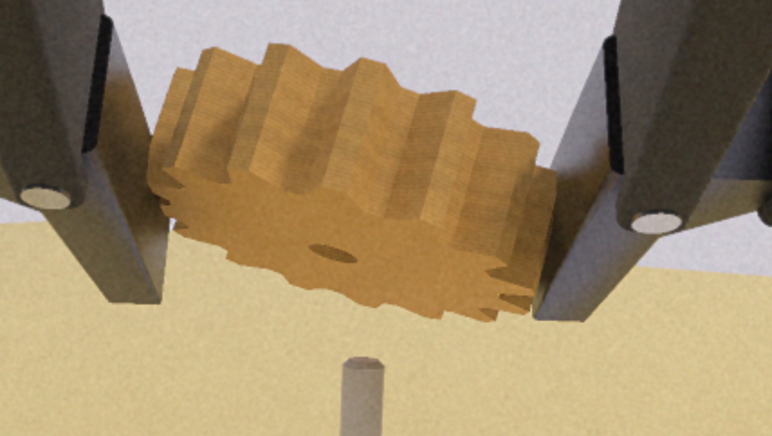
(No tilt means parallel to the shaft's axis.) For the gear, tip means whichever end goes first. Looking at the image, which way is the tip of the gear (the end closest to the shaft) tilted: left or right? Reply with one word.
left
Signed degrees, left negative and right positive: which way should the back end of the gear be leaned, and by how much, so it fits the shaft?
-14°
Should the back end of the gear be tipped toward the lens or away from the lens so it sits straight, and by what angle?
Toward the lens, 20°
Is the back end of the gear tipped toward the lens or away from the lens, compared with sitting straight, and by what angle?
Away from the lens, 20°
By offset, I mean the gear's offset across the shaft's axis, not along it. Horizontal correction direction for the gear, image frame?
right
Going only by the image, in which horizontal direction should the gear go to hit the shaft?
Rightward
